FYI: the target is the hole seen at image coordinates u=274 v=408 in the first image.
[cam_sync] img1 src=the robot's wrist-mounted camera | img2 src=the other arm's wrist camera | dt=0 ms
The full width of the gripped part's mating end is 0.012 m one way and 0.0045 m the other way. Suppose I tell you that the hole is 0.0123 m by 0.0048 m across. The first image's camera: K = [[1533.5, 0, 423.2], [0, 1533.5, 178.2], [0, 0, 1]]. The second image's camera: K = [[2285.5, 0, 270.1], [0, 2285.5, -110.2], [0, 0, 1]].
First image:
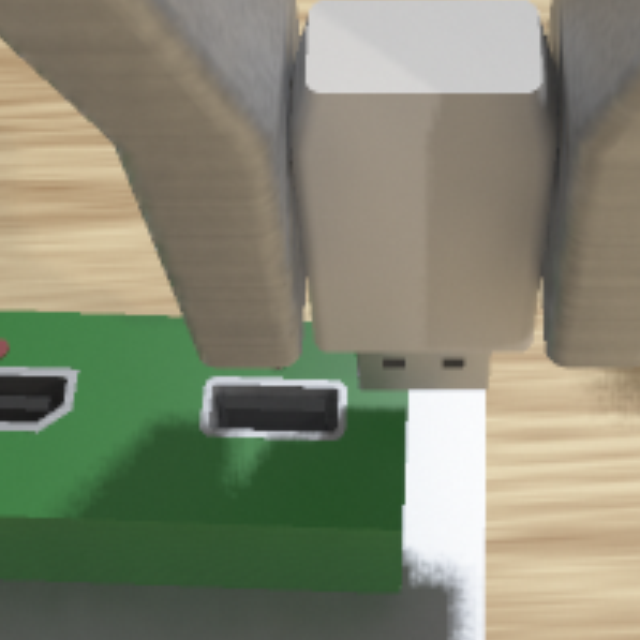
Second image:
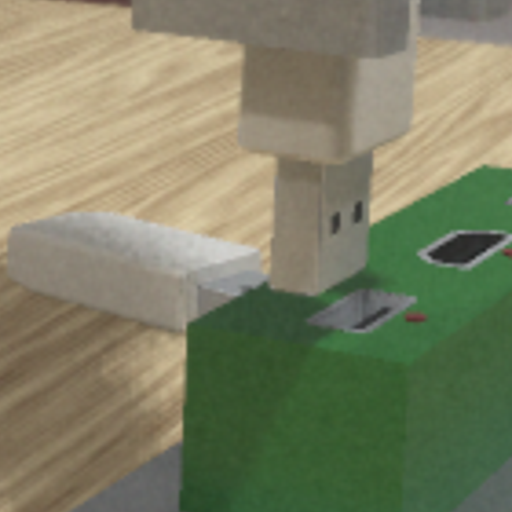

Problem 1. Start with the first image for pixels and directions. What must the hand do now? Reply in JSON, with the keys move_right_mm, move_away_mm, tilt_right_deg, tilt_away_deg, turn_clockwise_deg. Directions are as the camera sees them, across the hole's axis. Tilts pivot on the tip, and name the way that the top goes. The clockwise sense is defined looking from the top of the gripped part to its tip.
{"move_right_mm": -14.2, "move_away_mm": 0.0, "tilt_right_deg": 1, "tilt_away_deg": 0, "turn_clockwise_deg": 2}
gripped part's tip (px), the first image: [423, 370]
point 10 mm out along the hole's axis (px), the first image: [267, 360]
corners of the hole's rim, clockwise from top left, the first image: [213, 383], [339, 388], [336, 433], [207, 428]
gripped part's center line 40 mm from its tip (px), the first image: [423, 112]
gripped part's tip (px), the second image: [318, 279]
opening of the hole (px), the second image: [363, 310]
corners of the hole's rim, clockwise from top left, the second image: [312, 322], [364, 291], [411, 299], [361, 331]
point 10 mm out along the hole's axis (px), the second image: [368, 204]
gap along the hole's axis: 6.5 mm
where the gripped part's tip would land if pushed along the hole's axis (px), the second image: [314, 352]
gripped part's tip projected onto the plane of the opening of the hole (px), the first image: [422, 400]
